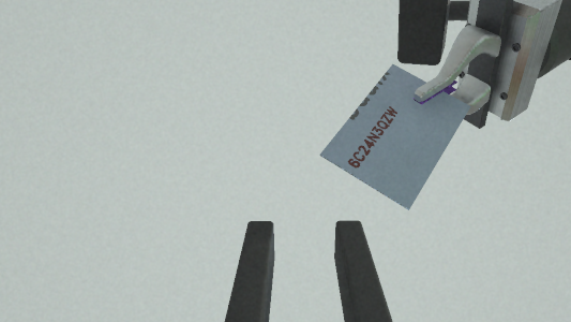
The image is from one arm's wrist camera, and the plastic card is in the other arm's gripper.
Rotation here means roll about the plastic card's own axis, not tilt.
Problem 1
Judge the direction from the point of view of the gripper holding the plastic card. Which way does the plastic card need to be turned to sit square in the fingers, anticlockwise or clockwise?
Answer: Clockwise

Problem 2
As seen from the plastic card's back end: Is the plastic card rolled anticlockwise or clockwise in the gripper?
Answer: Anticlockwise

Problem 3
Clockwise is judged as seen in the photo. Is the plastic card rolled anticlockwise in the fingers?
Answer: No
